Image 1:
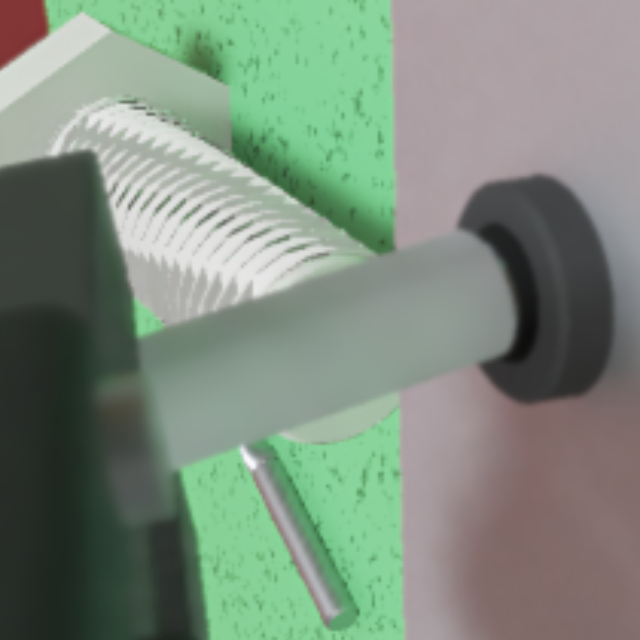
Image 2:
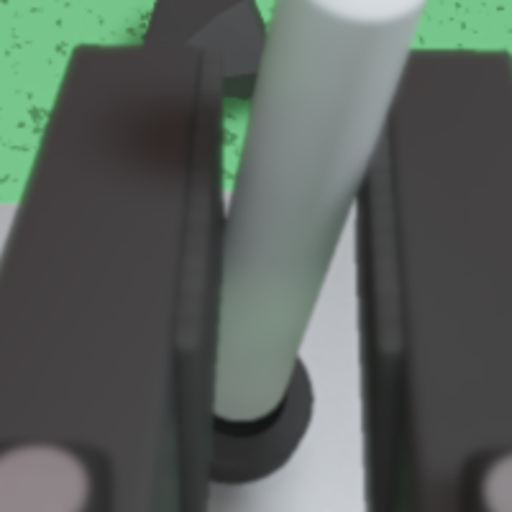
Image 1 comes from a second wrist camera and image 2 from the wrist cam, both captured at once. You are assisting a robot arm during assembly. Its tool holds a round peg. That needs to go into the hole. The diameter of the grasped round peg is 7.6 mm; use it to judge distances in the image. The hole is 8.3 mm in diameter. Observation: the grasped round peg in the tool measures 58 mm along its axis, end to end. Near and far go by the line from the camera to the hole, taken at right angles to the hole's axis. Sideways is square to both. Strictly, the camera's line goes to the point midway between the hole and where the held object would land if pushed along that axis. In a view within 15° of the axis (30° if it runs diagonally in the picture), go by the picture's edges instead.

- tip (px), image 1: x=487, y=289
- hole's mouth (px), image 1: x=502, y=293
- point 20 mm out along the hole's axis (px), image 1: x=177, y=344
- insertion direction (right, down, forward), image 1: [0.96, -0.13, 0.25]
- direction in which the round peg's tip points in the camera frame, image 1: [0.92, -0.28, 0.28]
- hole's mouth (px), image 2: x=236, y=388
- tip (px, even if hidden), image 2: x=238, y=376
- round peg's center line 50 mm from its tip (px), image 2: x=340, y=30
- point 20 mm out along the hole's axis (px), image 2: x=302, y=258
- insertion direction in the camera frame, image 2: [-0.26, 0.63, 0.73]
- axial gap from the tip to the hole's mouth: 1 mm
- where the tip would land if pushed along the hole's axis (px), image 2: x=236, y=380
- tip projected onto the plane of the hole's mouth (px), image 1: x=496, y=287

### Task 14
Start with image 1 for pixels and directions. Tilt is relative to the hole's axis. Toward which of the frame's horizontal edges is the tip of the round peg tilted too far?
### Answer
Toward the top edge

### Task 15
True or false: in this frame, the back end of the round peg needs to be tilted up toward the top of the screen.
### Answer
True

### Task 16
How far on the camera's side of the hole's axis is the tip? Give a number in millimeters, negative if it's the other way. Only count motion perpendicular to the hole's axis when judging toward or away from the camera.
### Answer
-1

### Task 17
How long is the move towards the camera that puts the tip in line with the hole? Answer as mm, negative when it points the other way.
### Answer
1
